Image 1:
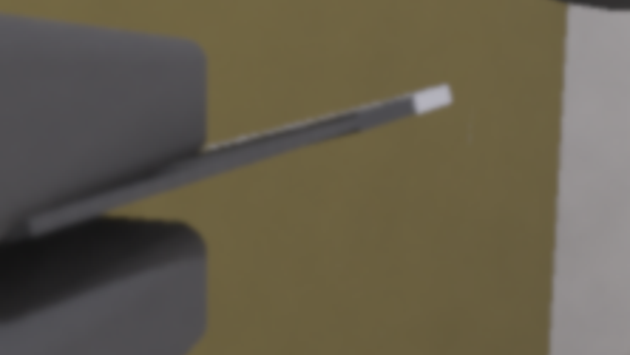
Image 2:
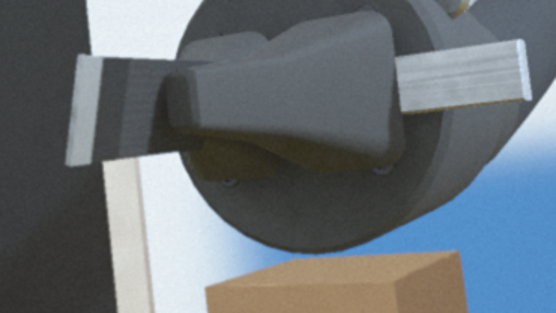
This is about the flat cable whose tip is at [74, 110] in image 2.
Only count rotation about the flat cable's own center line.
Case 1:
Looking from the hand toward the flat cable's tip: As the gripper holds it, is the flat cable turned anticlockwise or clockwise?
anticlockwise

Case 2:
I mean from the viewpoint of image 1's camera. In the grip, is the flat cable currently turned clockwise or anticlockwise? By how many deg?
15.8 degrees anticlockwise
